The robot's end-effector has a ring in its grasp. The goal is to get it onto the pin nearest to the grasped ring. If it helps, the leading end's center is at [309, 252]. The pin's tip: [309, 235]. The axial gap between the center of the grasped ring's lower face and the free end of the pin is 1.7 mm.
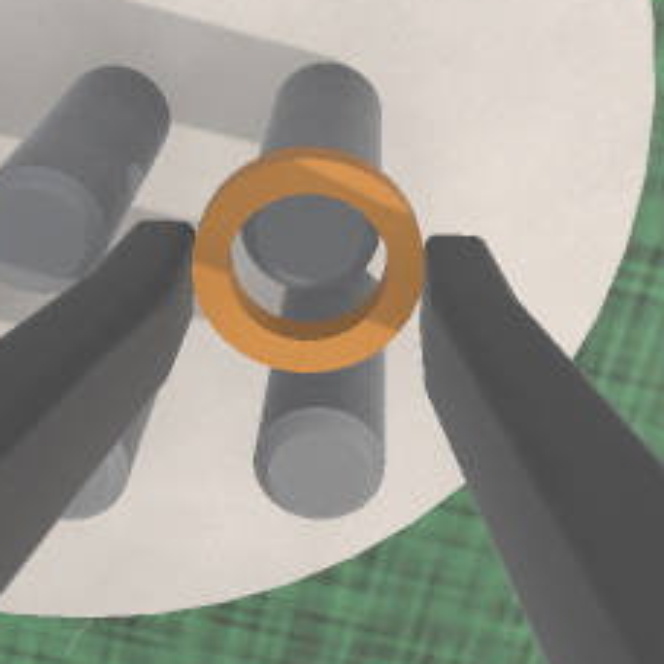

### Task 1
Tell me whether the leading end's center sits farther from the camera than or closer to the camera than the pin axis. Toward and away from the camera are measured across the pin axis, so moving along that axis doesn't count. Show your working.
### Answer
Leading end at [309, 252], pin at [309, 235]
Gap along the axis ≈ 1.7 mm
Pushed straight on, it lands at [310, 245]
Its miss has a component of 10.5 px farther from the camera
Scale that way ≈ 8.01 px/mm
Offset = 10.5 / 8.01 = 1.3 mm
=> Farther
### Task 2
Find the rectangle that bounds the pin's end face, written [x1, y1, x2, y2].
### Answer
[255, 185, 362, 283]
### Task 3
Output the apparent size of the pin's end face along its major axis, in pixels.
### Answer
108 px
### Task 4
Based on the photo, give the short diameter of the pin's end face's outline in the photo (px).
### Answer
98 px
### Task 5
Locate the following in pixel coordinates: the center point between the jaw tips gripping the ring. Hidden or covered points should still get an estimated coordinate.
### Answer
[308, 279]
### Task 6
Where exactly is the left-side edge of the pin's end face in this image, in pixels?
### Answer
[256, 227]
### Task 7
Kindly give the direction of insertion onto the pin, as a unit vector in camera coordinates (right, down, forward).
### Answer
[0.02, -0.28, 0.96]
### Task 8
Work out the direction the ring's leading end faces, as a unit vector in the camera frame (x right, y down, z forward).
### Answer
[-0.02, -0.27, 0.96]
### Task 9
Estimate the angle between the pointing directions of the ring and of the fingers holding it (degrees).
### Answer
4°
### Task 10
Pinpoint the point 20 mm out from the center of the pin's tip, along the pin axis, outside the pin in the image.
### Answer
[296, 323]
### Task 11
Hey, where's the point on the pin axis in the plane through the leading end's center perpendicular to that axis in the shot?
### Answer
[308, 241]
